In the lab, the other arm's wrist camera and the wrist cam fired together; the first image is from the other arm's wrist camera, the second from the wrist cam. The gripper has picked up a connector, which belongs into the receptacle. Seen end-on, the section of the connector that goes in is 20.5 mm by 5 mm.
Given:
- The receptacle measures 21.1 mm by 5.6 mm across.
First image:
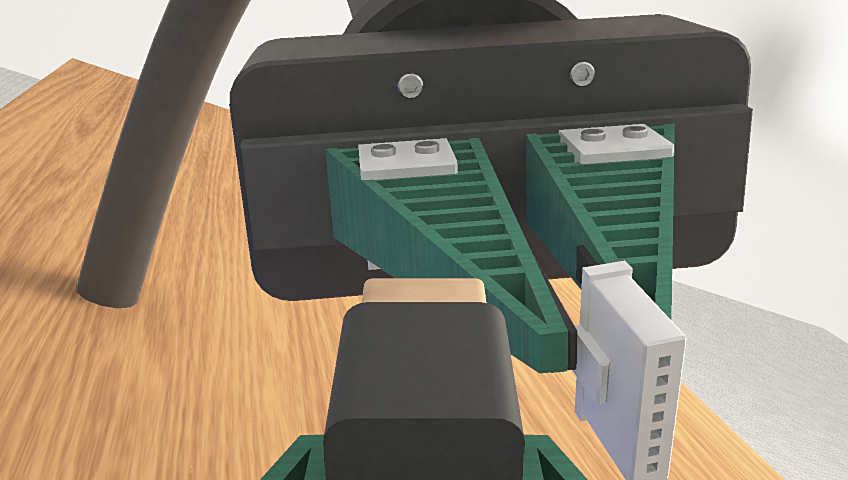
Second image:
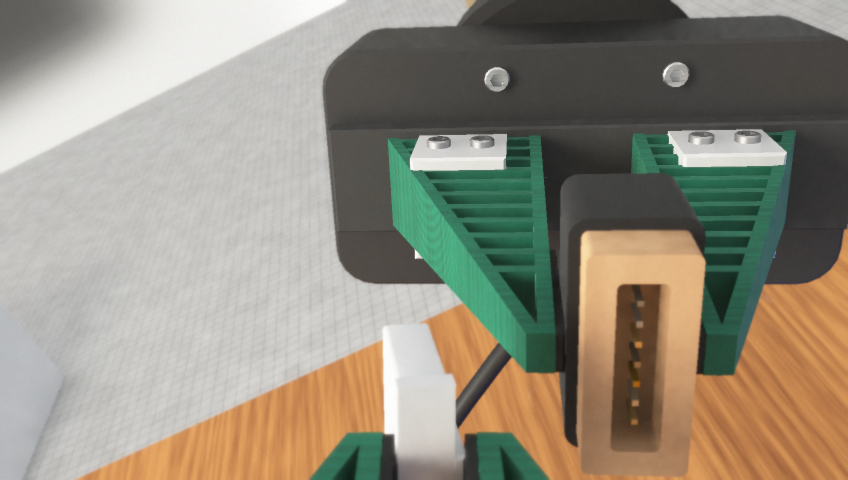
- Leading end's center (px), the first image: [657, 416]
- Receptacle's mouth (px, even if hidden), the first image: [424, 391]
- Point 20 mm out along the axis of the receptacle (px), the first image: [424, 297]
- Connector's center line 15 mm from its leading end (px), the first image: [600, 341]
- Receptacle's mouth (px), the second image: [639, 371]
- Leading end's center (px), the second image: [406, 405]
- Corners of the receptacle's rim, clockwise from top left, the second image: [617, 283], [671, 283], [659, 452], [610, 451]
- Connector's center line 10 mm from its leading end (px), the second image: [418, 455]
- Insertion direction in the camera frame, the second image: [0.10, -0.37, 0.92]
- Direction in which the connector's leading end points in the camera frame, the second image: [-0.15, -0.33, 0.93]
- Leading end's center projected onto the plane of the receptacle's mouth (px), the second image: [407, 400]
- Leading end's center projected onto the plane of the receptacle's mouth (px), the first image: [660, 422]
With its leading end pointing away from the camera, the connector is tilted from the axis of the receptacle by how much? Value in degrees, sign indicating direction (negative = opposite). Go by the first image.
5
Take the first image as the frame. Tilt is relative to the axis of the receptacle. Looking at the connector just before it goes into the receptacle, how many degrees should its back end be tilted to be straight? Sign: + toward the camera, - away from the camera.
-5°
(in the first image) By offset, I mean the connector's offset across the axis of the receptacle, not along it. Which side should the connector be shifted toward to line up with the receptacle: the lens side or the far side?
the lens side
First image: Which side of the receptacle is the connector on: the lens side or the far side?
the far side
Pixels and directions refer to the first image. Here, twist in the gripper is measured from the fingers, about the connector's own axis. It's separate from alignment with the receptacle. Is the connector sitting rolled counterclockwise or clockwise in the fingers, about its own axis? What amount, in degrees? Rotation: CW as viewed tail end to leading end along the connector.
0°
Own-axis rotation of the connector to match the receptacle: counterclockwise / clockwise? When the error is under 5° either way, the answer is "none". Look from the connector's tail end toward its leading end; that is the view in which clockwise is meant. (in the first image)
none
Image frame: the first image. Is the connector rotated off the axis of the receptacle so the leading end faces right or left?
Right
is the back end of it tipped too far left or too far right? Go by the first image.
left
